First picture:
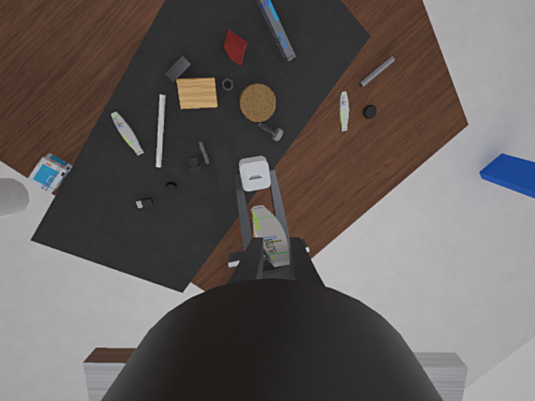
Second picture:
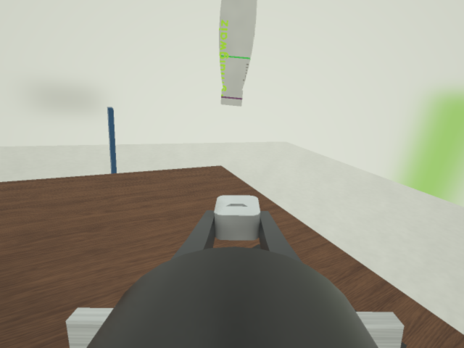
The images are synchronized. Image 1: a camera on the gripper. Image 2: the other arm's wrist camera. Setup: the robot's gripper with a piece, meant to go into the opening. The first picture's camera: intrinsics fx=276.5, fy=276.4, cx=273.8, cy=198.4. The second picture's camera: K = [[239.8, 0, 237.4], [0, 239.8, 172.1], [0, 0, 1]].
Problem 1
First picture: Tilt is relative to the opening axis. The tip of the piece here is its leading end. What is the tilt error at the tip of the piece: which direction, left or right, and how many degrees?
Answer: Left, 5°

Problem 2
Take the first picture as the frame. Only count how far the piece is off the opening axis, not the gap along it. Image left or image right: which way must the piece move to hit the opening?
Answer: Image right

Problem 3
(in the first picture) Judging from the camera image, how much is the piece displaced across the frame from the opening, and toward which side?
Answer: 3.8 mm toward the left

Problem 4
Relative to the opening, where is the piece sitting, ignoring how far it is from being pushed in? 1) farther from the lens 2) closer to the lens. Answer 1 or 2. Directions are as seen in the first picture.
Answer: 1
